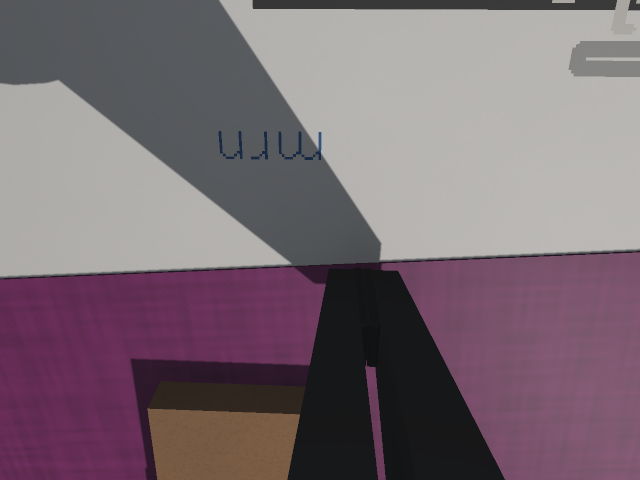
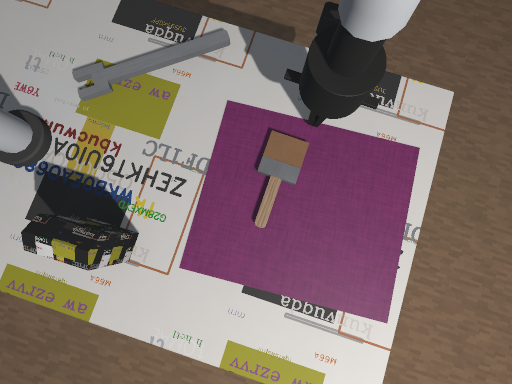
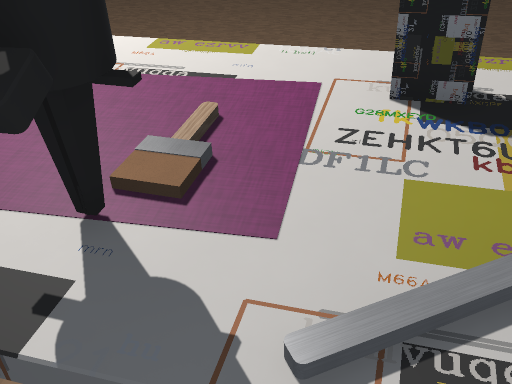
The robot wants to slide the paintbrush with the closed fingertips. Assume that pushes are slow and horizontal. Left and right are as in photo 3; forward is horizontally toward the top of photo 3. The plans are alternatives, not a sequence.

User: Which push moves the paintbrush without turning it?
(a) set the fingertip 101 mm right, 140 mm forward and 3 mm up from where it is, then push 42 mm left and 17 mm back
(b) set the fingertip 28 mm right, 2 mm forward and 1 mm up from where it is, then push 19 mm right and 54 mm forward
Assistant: (b)
